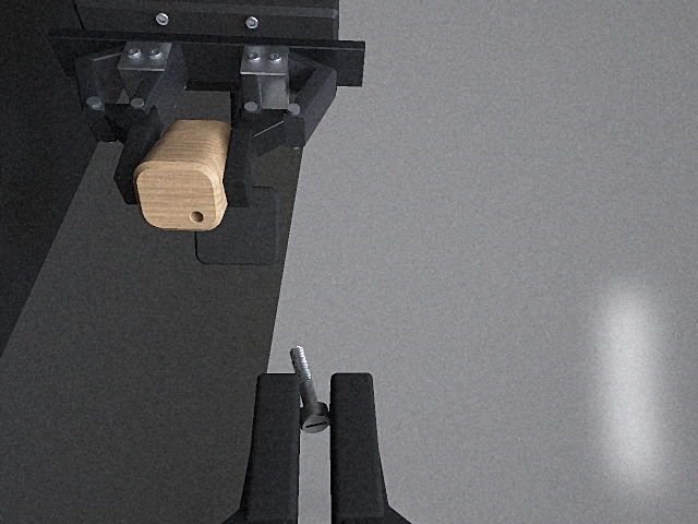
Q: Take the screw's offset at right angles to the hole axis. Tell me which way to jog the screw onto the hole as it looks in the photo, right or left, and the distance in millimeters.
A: Left, 33 millimeters

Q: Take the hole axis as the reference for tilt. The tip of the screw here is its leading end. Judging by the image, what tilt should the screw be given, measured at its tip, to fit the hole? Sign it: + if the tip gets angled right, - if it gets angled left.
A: 15.1°

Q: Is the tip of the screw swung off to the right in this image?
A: No.

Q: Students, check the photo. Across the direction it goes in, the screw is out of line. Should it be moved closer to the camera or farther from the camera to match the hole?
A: Farther

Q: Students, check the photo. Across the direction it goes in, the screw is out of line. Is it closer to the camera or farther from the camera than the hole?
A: Closer
